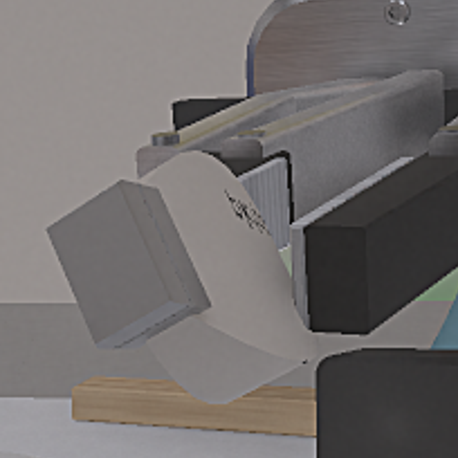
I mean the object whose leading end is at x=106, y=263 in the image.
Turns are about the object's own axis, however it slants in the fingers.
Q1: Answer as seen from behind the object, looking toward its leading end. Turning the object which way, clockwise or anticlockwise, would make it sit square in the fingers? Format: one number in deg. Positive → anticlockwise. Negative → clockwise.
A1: 31

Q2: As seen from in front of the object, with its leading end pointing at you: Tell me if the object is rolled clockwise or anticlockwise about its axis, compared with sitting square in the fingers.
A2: anticlockwise

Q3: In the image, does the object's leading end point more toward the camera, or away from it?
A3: toward

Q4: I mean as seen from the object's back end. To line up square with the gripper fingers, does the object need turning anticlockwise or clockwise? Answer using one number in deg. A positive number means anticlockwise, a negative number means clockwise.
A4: 31
